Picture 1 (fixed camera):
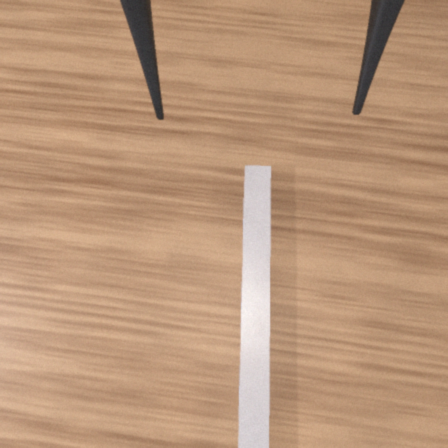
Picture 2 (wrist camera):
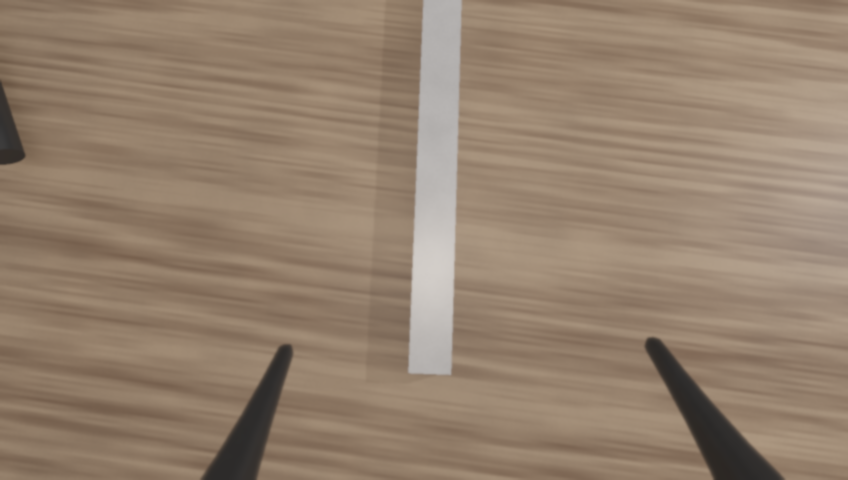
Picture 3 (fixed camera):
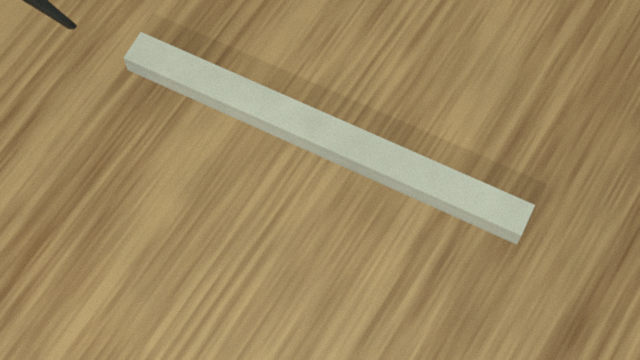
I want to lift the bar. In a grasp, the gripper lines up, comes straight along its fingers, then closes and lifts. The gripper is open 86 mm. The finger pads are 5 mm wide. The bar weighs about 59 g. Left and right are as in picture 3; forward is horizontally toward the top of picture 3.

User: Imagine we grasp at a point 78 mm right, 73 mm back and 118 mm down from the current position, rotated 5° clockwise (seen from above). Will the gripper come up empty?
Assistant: Yes
